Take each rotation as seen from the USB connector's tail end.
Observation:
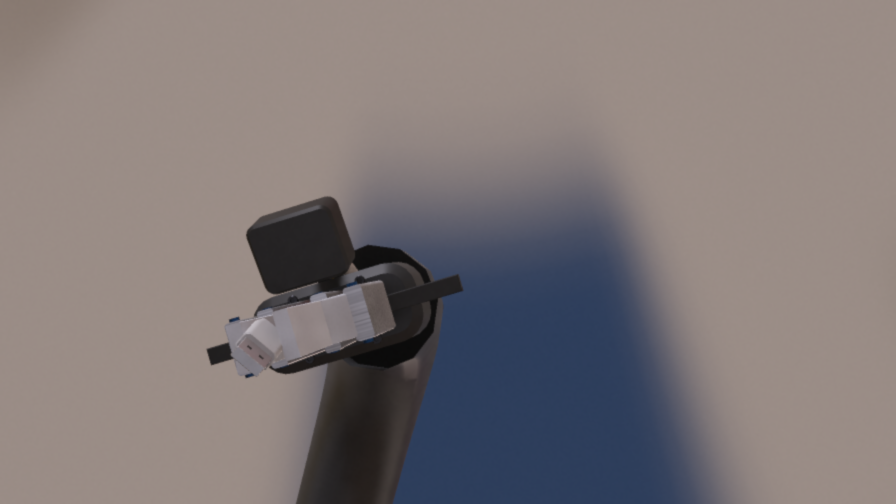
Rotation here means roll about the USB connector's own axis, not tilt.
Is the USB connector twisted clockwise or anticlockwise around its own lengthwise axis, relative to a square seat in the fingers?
clockwise
